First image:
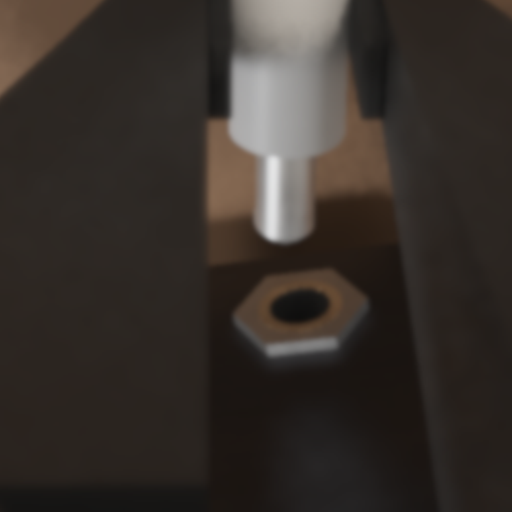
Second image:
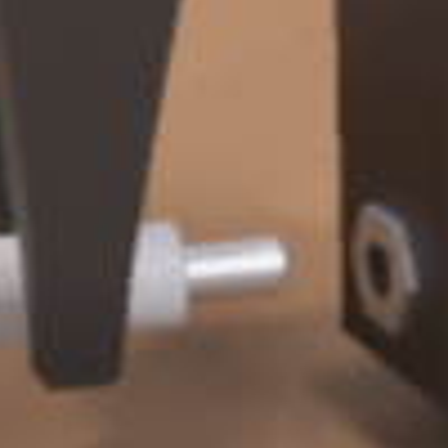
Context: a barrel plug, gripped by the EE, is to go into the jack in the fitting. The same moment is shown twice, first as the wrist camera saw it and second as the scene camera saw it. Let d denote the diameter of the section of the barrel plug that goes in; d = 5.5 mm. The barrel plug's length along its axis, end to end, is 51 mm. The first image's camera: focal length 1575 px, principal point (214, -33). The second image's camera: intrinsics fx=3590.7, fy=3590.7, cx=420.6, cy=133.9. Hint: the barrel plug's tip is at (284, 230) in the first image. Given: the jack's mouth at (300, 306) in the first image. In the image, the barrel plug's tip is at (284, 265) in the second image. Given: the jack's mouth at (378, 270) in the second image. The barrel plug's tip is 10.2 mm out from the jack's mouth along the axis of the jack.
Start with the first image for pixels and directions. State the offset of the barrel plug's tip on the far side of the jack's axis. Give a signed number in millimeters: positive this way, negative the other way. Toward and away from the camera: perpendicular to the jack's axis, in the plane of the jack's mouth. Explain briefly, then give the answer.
The first image: tip at (284, 230), jack at (300, 306)
The second image: tip at (284, 265), jack at (378, 270)
Let g be the gap along the axis, d the offset away from the first image's camera, and s the offset to the right in the first image
s ≈ -0.3 mm
In the first image it looks 7.0 mm out along the axis: 0.82 g + 0.57 d = 7.0
In the second image it looks -2.2 mm across the axis (down is positive): 0.95 d - 0.31 s = -2.2
Solving: g = 10.2 mm, d = -2.4 mm
=> -2.4
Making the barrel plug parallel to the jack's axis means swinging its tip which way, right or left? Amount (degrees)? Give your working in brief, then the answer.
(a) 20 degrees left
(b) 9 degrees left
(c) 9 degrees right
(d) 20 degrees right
Tip at (284, 230)
20 mm back along its center line: (289, 40)
If it were straight, that would be at (252, 40)
The difference has a component of 36.2 px right
At about 11.28 px/mm, that's 36.2 / 11.28 = 3.2 mm
Its tail end leans asin(3.2 / 20) = 9° that way, so its tip points left
=> c
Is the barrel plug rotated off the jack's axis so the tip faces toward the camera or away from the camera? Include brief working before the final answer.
If it were straight, the barrel plug would be seen about 58° from end-on
It's seen about 56° from end-on
Its tail end leans 58 - 56 = 2° toward the camera, so its tip points away from the camera
=> Away
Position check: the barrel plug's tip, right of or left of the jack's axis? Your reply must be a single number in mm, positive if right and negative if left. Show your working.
Tip at (284, 230), jack at (300, 306)
Gap along the axis ≈ 10.2 mm
Pushed straight in, it lands at (299, 320)
Its miss has a component of 2.8 px left
Scale that way ≈ 10.33 px/mm
Offset = 2.8 / 10.33 = 0.3 mm
=> -0.3
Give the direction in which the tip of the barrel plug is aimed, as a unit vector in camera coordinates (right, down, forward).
[0.00, 0.91, 0.41]
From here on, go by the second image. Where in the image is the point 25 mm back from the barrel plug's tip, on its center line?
(31, 289)
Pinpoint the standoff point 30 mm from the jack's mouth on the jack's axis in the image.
(95, 322)
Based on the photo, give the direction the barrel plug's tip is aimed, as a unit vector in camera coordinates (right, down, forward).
[0.96, -0.08, 0.27]
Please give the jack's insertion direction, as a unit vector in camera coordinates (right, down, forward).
[0.90, -0.15, 0.41]
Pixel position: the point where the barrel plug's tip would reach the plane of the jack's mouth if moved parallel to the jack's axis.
(378, 248)
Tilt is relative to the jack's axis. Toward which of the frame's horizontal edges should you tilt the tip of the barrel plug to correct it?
Toward the top edge
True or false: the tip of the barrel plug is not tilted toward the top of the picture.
True
